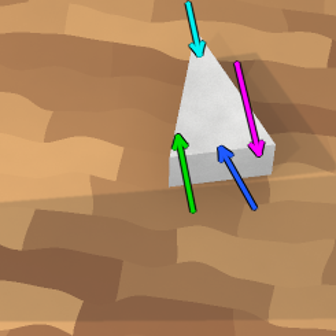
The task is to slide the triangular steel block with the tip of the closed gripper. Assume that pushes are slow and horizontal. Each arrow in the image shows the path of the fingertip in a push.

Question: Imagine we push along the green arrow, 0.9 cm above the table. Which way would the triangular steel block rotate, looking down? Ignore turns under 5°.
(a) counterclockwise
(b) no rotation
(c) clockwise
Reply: c
